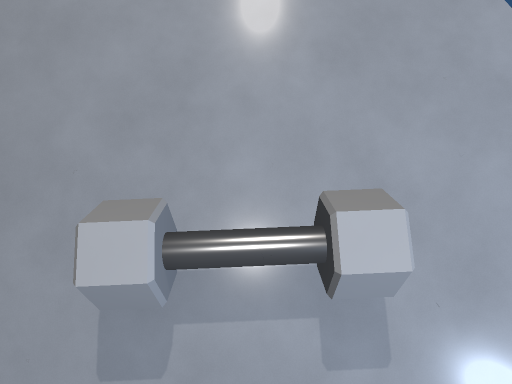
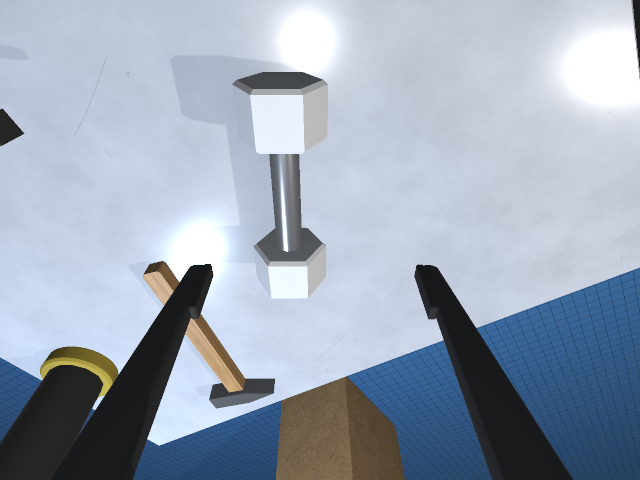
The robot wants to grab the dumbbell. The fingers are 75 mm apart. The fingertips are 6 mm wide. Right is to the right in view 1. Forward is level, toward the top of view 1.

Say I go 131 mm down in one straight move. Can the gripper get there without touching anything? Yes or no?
Yes
